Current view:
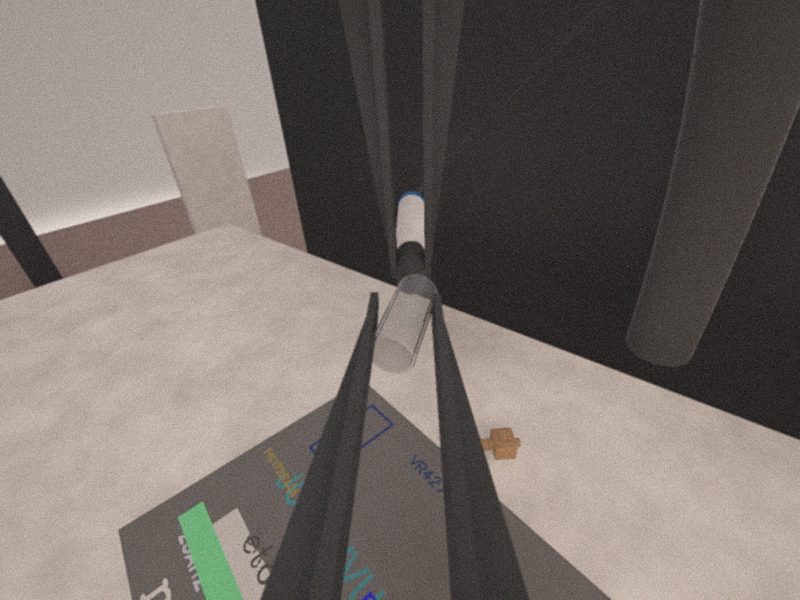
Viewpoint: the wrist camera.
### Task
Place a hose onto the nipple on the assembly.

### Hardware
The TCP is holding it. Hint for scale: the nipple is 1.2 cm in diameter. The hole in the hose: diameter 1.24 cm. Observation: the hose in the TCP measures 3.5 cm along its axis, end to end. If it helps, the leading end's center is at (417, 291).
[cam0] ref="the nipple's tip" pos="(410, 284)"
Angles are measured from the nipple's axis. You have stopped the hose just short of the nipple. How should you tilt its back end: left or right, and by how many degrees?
Right, 13°
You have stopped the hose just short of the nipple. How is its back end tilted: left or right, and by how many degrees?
Left, 13°
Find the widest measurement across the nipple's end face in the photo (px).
25
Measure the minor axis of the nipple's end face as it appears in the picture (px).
21
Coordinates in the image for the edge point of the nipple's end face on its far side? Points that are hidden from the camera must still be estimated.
(410, 294)
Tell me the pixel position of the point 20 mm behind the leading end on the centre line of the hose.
(404, 324)
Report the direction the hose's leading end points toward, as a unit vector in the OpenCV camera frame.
[0.26, -0.55, 0.79]
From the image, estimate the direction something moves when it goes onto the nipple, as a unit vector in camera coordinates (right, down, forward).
[0.03, -0.57, 0.82]
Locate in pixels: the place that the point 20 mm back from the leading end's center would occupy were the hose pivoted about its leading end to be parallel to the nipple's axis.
(418, 325)
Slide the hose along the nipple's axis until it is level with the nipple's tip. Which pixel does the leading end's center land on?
(417, 284)
